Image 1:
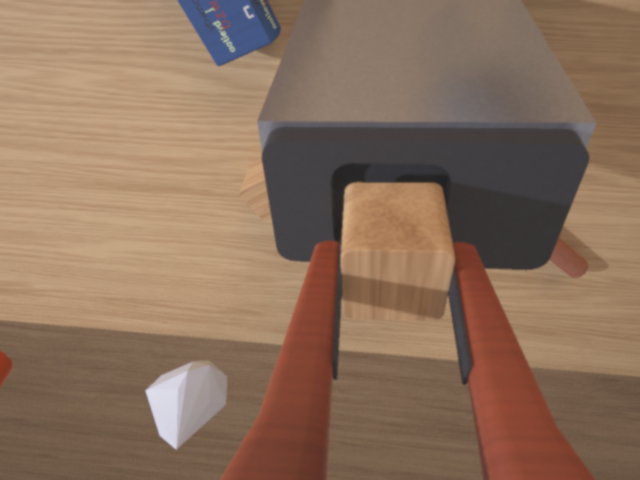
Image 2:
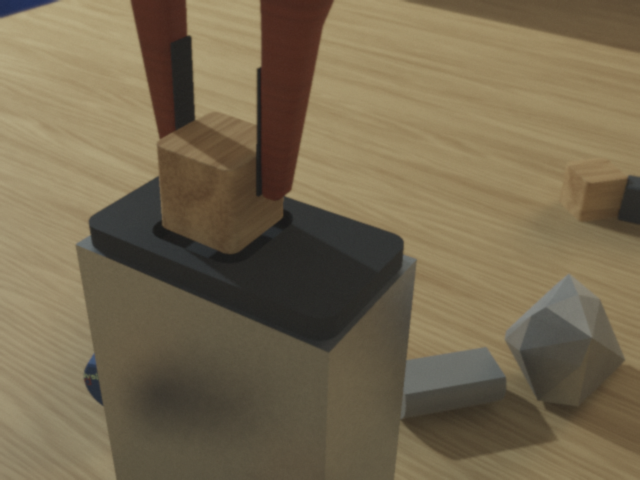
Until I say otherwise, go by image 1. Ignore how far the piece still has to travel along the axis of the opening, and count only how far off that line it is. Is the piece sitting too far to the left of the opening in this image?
No

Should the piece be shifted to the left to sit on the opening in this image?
Yes

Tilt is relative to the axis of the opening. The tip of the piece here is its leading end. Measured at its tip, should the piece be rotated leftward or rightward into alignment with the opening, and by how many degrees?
Rightward, 1.7°

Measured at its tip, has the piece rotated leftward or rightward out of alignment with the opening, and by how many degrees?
Leftward, 1.7°

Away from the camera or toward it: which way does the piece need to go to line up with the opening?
toward

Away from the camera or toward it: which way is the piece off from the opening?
away
